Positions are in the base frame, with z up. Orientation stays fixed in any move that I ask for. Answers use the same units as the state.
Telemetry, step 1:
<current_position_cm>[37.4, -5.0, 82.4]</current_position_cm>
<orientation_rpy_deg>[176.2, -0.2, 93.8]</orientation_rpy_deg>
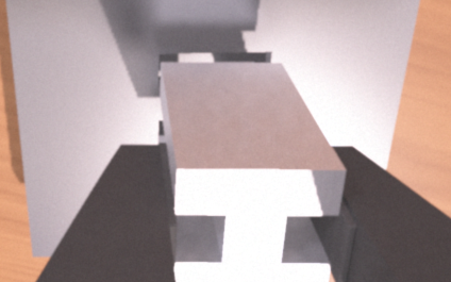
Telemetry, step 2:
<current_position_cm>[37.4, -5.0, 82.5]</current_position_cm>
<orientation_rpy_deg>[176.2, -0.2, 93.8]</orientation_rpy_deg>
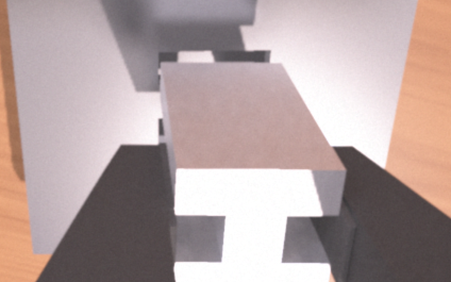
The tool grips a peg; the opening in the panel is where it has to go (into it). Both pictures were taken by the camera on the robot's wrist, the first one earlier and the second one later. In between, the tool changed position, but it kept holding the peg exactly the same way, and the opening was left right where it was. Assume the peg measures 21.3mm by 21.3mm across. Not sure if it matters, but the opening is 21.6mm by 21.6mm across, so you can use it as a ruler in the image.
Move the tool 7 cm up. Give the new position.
[37.4, -5.0, 89.5]
